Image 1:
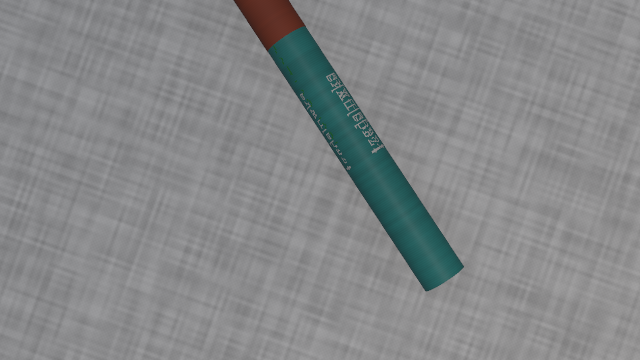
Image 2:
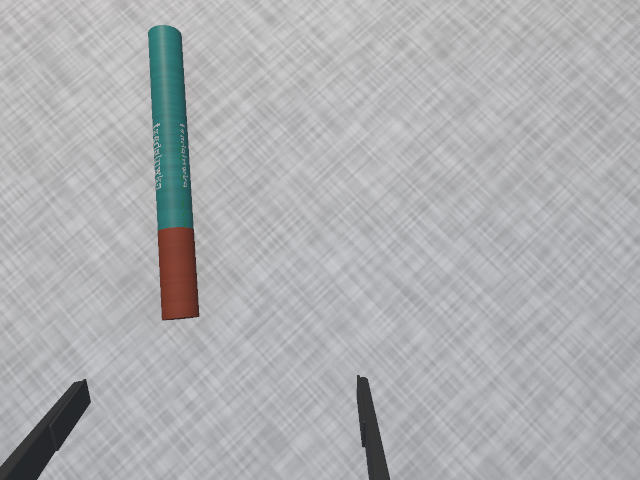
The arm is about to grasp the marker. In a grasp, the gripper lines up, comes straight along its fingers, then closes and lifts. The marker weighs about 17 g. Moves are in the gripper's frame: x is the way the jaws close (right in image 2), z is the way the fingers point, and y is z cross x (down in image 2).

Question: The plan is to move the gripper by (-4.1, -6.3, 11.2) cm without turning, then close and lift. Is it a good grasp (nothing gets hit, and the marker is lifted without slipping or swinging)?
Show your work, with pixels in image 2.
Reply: Open fingertips: (84, 137) and (256, 135)
Their height above the table: 0.4 cm
Way in: clear.
The fingers overlap it by 1.6 cm from their tips.
Width at the pads: 1.6 cm
Once gripped, the pads press on it about 5° from head-on.
Weight: about 17 g
Center of mass: (172, 169)
The pads can hold that.
Answer: Yes.

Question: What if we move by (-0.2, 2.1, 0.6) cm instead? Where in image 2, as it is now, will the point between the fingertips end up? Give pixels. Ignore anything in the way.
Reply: (225, 429)

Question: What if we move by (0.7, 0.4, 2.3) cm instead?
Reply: (254, 357)

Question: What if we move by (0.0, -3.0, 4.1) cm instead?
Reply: (236, 252)

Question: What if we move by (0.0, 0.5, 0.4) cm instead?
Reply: (226, 395)
